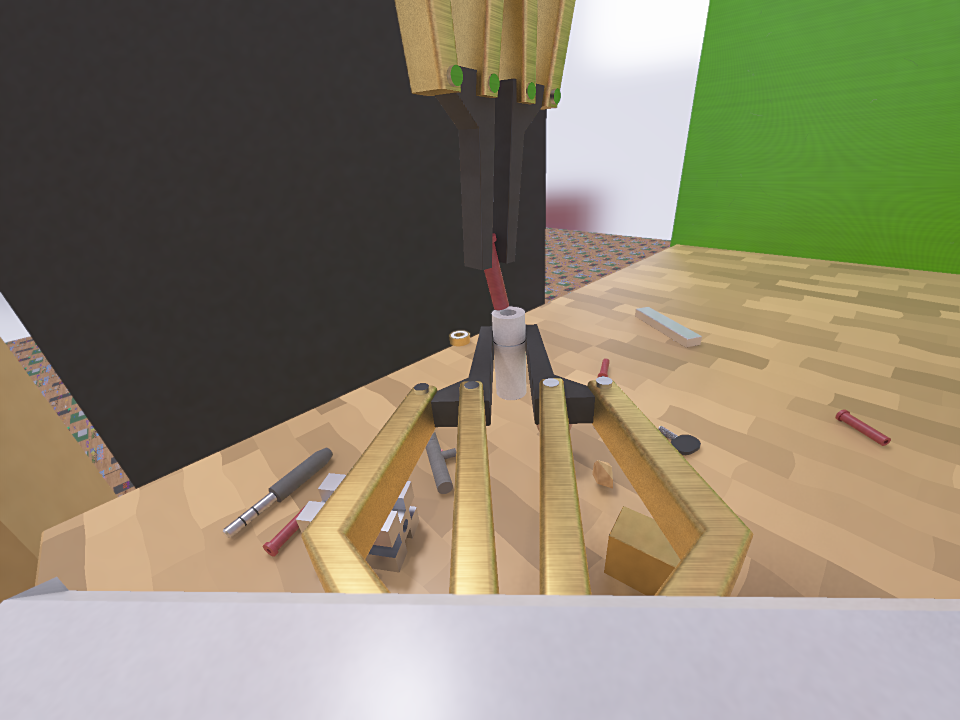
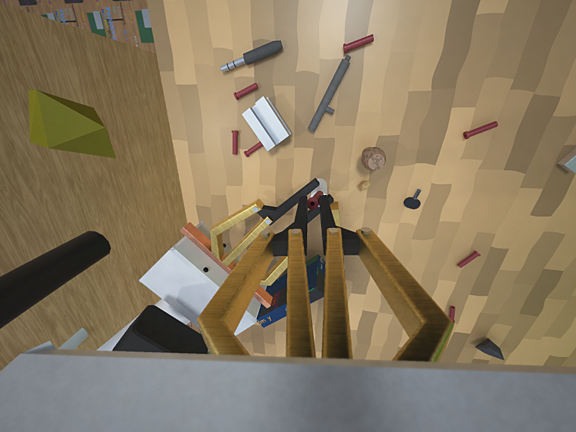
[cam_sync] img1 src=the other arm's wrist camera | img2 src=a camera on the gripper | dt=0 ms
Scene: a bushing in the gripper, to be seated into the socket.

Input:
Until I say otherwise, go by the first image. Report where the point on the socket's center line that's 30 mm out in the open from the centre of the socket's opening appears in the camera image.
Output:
(505, 234)
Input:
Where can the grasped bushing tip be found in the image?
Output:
(501, 306)
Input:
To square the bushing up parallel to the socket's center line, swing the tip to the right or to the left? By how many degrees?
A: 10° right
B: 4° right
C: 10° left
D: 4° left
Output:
C
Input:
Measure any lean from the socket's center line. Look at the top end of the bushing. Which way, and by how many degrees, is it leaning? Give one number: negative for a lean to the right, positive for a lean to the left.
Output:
+10°
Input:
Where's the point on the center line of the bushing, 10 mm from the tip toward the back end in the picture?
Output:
(495, 283)
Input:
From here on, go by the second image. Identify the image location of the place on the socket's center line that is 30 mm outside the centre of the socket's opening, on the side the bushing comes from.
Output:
(317, 214)
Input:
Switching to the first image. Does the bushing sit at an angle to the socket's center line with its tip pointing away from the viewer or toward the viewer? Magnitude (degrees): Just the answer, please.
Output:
2° away
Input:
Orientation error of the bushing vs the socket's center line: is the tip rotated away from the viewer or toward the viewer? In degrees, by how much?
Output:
2° away
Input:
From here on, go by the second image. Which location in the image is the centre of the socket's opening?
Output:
(318, 199)
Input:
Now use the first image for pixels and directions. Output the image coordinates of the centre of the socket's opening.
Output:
(508, 312)
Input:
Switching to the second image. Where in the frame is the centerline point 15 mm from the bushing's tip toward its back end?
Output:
(316, 199)
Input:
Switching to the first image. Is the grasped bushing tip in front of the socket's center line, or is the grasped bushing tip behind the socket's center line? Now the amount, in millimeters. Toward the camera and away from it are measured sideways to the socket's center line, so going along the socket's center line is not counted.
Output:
3 mm behind
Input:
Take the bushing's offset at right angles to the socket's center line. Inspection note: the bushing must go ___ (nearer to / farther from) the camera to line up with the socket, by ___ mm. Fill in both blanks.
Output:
Nearer to, 3 mm
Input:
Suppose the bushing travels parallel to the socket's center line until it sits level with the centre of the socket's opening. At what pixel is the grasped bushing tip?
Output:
(501, 309)
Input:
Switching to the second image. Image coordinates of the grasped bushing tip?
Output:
(319, 194)
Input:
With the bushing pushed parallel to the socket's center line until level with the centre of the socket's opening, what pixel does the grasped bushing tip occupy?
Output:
(319, 194)
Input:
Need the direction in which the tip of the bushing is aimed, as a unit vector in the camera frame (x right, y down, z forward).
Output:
[0.30, -0.30, 0.91]
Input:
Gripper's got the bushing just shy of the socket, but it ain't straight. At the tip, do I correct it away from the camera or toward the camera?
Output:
Toward
